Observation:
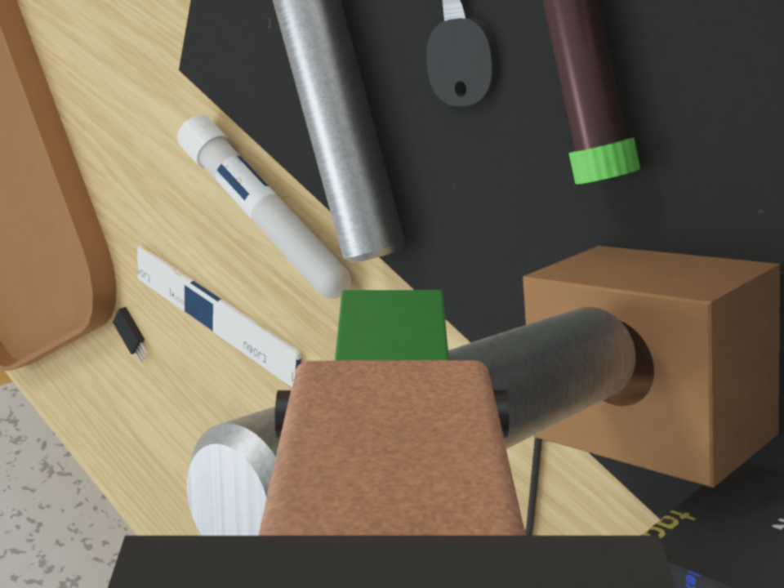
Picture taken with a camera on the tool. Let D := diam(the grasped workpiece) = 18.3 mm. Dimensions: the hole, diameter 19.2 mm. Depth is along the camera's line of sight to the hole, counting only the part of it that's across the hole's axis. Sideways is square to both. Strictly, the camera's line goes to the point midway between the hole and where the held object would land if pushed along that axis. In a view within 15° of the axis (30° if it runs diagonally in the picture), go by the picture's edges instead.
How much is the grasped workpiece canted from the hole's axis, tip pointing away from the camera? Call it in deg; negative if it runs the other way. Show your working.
Tip at (596, 350)
50 mm back along its center line: (453, 409)
If it were straight, that would be at (423, 442)
The difference has a component of 37.3 px towards the camera
At about 4.08 px/mm, that's 37.3 / 4.08 = 9.1 mm
Its rear end leans asin(9.1 / 50) = 10° that way, so its tip points away from the camera
Final answer: +10
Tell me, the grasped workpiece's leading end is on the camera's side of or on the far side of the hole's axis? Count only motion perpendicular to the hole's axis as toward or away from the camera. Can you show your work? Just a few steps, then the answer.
Tip at (596, 350), hole at (612, 362)
Gap along the axis ≈ 7.5 mm
Pushed straight in, it lands at (616, 339)
Its miss has a component of 14.8 px towards the camera
Scale that way ≈ 3.91 px/mm
Offset = 14.8 / 3.91 = 3.8 mm
Final answer: camera's side
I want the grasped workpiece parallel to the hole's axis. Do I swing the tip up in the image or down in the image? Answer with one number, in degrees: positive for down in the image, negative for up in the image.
-3
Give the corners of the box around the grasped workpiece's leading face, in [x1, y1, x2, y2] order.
[563, 315, 629, 386]
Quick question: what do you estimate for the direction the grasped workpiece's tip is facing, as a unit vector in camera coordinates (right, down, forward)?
[0.62, -0.14, 0.78]
